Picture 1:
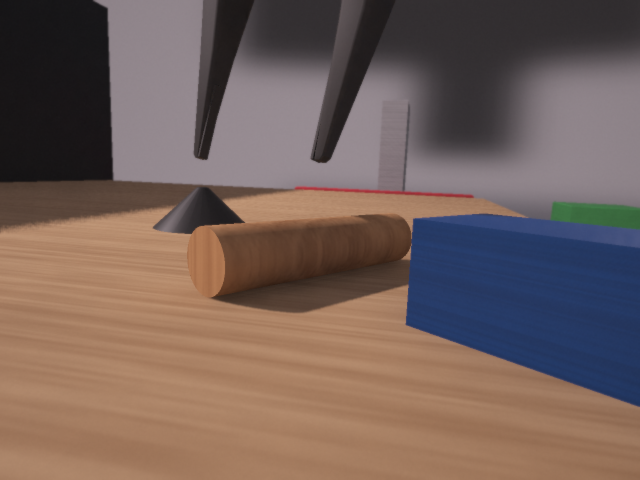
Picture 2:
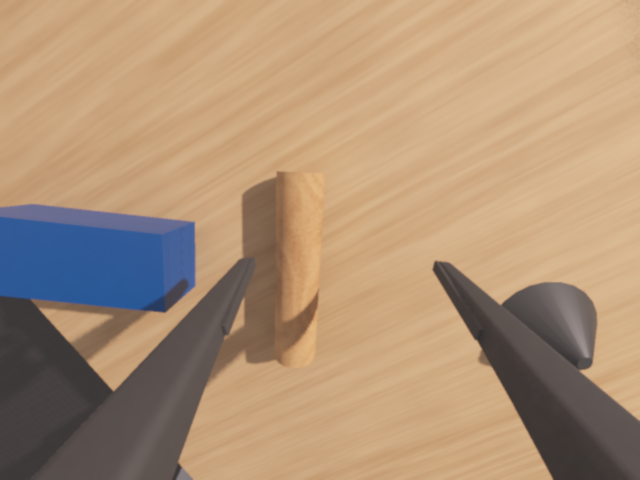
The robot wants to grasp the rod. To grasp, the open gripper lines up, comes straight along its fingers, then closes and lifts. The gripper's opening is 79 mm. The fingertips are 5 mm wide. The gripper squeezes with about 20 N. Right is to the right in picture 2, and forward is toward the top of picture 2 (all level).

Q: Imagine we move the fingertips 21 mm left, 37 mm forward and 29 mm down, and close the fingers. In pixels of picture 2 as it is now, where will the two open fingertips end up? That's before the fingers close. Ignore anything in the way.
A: (224, 176) and (377, 178)

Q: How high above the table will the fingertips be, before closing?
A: 24 mm

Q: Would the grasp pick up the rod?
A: No.
